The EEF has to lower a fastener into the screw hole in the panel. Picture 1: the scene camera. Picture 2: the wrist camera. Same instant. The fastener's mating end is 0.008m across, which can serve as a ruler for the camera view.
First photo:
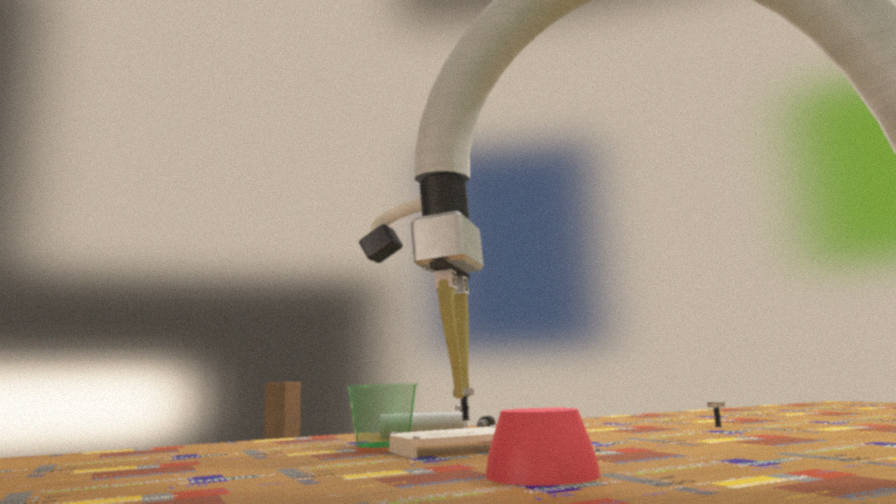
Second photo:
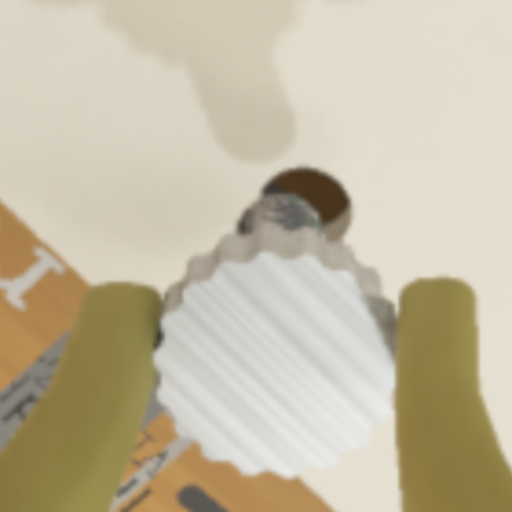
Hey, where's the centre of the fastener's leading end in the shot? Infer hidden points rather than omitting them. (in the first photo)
(466, 421)
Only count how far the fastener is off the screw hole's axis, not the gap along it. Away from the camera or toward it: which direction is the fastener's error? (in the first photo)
Toward the camera.
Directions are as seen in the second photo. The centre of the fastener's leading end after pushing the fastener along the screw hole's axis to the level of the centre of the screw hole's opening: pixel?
(286, 184)
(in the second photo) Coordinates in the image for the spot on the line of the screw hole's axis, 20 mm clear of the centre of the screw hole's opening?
(290, 312)
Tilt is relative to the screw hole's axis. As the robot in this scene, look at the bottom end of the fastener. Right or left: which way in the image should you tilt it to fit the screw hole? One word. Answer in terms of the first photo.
left
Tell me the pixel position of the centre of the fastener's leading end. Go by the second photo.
(278, 233)
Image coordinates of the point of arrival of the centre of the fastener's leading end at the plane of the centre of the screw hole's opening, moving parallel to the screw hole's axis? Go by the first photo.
(466, 432)
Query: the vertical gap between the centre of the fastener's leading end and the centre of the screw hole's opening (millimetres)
10.3
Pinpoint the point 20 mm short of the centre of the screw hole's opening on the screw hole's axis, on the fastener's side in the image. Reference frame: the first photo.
(469, 409)
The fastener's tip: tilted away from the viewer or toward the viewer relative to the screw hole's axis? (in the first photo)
Toward
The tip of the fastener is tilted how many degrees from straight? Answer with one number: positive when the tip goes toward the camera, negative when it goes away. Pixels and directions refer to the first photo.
+5°
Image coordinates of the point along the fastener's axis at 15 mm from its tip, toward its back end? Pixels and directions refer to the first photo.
(464, 404)
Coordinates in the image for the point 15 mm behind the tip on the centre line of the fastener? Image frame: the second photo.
(278, 299)
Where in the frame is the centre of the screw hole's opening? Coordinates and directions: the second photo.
(304, 211)
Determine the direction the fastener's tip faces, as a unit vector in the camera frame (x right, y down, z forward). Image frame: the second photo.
[-0.07, -0.42, 0.91]
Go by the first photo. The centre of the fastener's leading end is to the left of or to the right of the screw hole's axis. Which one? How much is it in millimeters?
3.1 mm left
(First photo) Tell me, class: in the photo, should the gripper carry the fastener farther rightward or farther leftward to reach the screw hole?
It should carry it farther rightward.
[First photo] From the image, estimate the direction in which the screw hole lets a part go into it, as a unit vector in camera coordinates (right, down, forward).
[0.03, 0.98, -0.19]
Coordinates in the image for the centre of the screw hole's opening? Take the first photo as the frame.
(470, 432)
